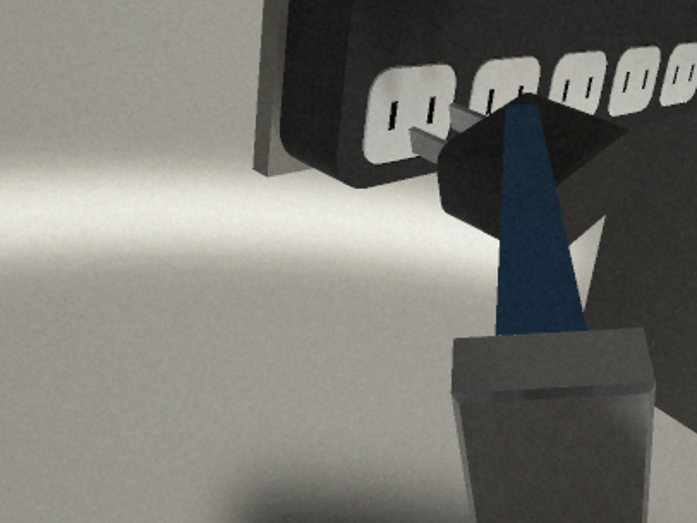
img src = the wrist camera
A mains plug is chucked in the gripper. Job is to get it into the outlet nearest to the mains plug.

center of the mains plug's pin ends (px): (431, 126)
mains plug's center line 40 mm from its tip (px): (573, 187)
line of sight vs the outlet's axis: 48.9°
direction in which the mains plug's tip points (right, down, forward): [-0.74, -0.34, 0.58]
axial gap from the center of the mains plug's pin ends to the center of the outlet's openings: 7.8 mm
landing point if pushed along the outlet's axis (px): (407, 116)

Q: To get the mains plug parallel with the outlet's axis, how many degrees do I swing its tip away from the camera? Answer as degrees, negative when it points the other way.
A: -0.6

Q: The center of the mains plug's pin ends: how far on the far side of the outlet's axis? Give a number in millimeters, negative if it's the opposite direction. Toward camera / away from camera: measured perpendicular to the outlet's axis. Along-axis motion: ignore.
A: -1.1

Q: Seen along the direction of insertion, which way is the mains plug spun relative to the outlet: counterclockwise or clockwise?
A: It's spun counterclockwise.

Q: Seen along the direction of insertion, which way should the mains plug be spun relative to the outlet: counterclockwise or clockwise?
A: It should be spun clockwise.

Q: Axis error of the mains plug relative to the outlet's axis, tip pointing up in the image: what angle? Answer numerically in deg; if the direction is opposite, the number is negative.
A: +0.9
